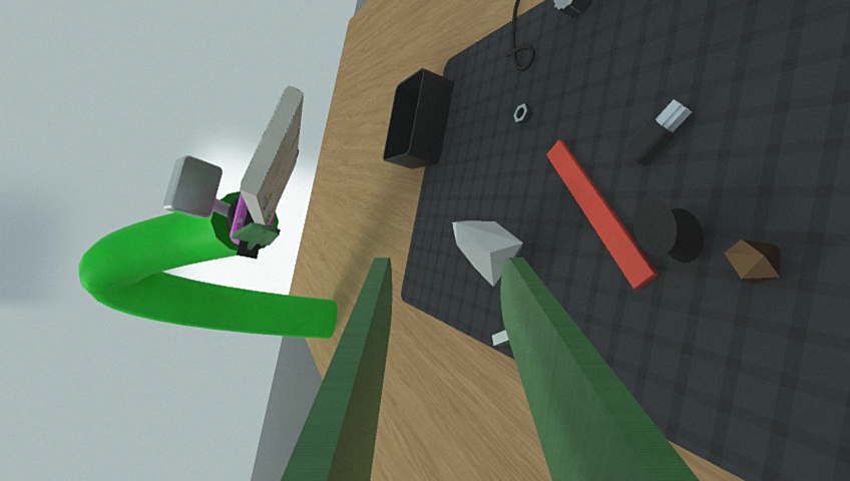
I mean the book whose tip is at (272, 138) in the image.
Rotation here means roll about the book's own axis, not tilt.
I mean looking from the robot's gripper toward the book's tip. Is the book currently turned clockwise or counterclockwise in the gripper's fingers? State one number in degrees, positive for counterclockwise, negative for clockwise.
10
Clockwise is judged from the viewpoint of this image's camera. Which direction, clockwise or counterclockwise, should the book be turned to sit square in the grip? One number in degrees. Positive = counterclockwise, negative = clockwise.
10
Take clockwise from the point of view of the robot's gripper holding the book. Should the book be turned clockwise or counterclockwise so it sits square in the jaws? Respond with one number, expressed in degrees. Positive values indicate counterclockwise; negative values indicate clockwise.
-10
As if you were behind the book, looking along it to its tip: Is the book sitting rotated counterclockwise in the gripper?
Yes
